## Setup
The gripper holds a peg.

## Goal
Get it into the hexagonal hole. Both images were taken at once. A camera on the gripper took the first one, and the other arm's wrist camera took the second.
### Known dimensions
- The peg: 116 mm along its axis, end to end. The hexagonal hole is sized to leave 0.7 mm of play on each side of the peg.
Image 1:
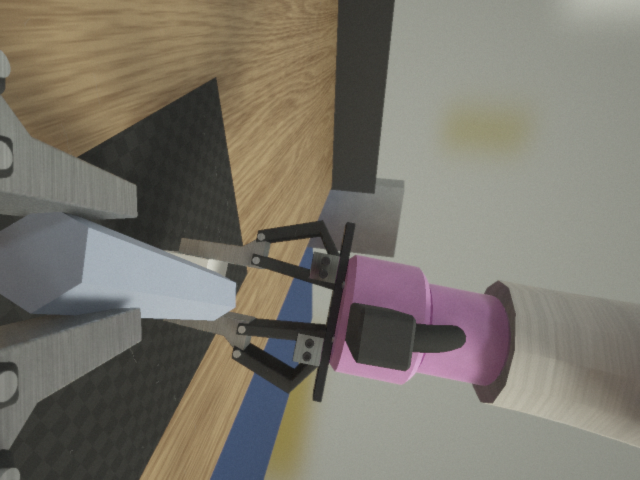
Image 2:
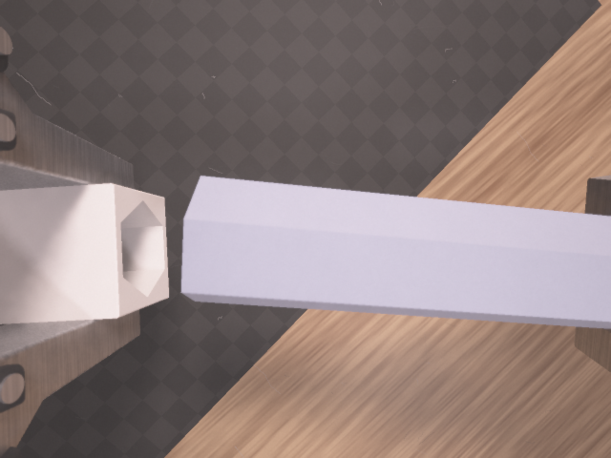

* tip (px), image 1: (215, 295)
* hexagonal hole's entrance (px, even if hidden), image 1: (179, 281)
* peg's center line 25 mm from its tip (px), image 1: (196, 291)
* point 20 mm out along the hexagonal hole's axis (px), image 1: (166, 283)
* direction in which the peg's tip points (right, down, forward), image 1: [0.08, 0.23, 0.97]
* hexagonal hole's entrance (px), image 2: (145, 248)
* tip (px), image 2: (197, 240)
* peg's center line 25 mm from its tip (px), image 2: (319, 250)
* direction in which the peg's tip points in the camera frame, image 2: [-0.99, -0.09, -0.09]
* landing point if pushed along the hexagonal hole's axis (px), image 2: (75, 248)
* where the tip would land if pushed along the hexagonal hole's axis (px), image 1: (226, 292)
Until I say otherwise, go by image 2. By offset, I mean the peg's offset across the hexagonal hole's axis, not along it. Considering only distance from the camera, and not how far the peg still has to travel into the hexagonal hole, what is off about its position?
It is too close to the camera
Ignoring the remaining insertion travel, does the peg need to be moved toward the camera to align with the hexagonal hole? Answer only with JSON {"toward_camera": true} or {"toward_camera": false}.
{"toward_camera": false}
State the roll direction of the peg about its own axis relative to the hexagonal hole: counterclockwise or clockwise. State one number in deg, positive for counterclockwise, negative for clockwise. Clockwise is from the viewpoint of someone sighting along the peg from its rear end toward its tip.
13
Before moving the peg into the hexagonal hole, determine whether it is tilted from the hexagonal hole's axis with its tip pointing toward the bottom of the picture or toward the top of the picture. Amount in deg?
8 degrees up
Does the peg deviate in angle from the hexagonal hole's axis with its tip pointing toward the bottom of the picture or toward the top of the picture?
up
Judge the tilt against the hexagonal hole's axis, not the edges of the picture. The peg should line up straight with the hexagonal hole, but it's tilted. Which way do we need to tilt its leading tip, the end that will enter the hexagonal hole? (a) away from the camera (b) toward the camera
a
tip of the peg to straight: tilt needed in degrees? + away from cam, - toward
+7°
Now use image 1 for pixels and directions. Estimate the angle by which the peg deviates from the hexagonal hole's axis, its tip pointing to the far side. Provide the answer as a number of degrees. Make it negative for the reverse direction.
-4
